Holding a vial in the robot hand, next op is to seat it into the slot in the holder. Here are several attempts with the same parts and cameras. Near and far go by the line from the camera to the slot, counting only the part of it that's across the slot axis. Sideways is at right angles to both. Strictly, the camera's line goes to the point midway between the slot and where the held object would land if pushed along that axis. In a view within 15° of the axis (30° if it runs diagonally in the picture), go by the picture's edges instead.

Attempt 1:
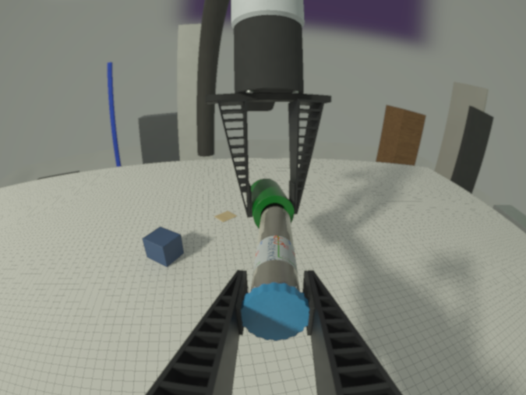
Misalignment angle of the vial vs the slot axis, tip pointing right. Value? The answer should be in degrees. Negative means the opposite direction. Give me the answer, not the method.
8

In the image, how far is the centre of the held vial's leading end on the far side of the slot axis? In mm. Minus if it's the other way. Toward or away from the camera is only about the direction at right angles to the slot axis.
-4.3
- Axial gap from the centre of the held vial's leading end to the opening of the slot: 17.7 mm

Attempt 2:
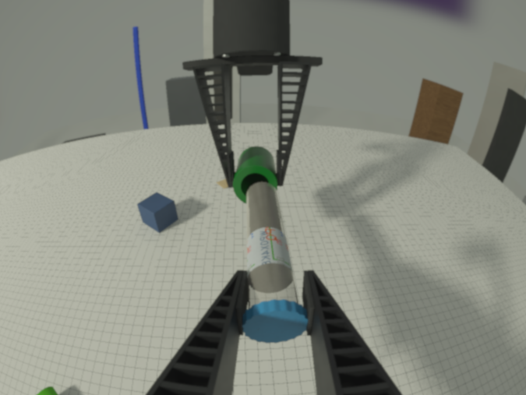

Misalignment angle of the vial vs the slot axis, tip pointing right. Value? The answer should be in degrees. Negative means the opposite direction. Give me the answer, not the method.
-3

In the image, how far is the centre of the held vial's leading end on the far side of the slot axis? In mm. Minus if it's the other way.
-1.0
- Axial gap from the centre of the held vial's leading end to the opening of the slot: 16.2 mm
